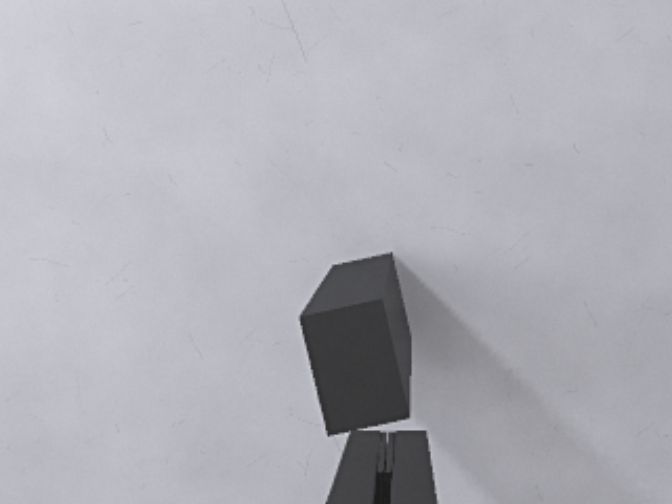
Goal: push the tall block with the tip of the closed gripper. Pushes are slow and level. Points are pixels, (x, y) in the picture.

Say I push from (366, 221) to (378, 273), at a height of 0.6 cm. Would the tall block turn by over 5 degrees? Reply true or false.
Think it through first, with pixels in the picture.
In the picture, it goes mostly down.
The center of mass is at (365, 329). Projected to the push's height, it's at (371, 305).
The push's line passes right of the center of mass.
Pushing down, right of the center of mass, turns it clockwise.
Answer: true
